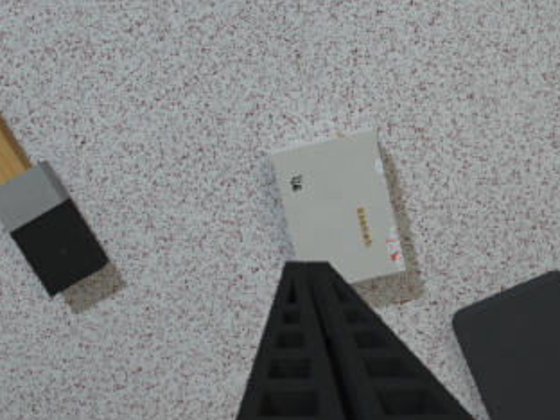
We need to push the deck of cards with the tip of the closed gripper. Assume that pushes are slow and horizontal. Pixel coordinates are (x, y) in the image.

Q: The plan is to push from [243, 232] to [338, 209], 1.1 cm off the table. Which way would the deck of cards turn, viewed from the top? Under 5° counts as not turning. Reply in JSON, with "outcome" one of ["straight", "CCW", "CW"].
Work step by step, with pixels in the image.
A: In the image, it goes mostly right.
The center of mass is at [336, 209].
The push's line passes through the center of mass.
Pushing right, through the center of mass, slides it with almost no turn.
Answer: {"outcome": "straight"}
